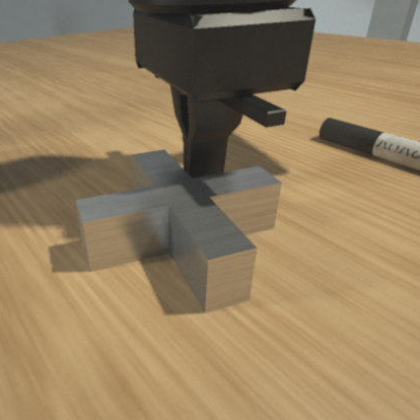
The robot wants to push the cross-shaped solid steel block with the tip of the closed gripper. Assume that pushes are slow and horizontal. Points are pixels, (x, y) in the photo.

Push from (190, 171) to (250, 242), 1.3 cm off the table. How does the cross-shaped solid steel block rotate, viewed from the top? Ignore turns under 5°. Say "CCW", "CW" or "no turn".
CW
